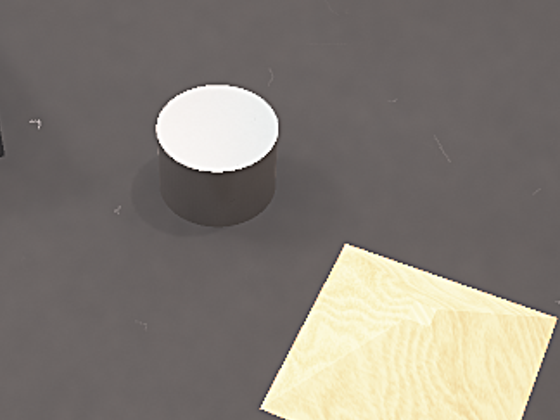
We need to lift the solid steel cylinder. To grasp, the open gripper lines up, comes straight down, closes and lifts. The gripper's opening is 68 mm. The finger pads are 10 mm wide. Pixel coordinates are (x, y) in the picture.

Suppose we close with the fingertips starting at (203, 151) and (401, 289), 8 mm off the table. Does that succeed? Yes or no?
No
